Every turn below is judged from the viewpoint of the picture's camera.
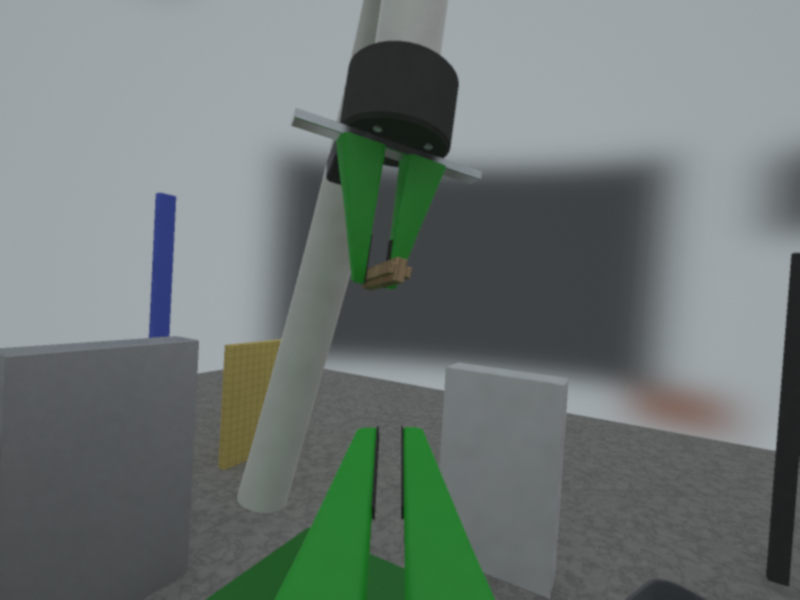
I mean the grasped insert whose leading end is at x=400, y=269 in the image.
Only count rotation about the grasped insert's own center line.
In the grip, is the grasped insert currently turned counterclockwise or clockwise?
Clockwise
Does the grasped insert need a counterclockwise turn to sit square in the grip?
Yes
